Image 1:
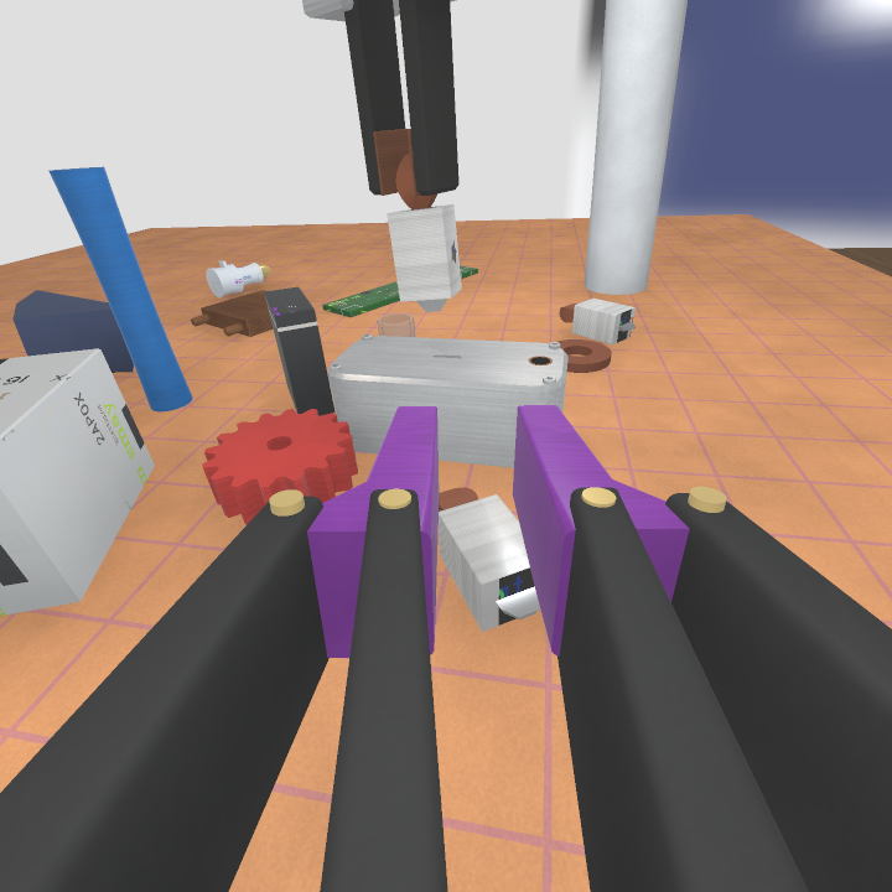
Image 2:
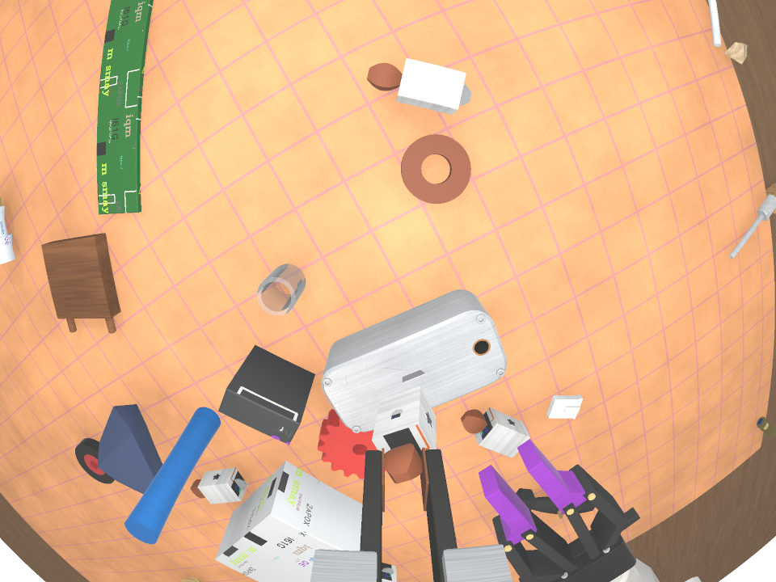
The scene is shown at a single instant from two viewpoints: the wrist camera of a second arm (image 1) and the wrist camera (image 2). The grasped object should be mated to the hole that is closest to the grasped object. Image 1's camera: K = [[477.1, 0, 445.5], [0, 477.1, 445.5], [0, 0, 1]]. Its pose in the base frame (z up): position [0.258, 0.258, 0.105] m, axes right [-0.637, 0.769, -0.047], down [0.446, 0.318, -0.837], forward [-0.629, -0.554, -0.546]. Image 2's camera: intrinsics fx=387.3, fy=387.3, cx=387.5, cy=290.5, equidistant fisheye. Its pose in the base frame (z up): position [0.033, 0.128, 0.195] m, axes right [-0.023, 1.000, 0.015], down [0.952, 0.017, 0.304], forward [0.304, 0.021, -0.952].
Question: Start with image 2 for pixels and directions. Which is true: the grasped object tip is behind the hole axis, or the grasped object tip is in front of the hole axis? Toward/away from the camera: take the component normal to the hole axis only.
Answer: behind
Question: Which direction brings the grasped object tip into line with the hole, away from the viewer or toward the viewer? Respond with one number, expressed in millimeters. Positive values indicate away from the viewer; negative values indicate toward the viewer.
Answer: -2
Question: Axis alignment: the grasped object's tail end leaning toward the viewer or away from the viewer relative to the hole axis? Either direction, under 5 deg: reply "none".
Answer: none
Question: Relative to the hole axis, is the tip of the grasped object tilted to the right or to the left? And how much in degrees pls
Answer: 6 deg right
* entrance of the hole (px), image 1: (447, 355)
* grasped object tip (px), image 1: (433, 311)
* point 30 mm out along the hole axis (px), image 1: (443, 275)
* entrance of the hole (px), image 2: (412, 376)
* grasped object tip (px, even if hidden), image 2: (408, 401)
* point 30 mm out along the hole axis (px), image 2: (417, 412)
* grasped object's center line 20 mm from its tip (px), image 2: (406, 427)
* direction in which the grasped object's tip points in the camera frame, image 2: [0.09, -0.27, 0.96]
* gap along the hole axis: 18 mm
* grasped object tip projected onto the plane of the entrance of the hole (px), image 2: (406, 381)
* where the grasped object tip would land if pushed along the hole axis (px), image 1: (436, 356)
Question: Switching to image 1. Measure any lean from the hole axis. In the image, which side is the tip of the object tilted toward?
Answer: Right
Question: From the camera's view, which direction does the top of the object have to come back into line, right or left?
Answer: Right
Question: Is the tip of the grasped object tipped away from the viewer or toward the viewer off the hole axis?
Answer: toward
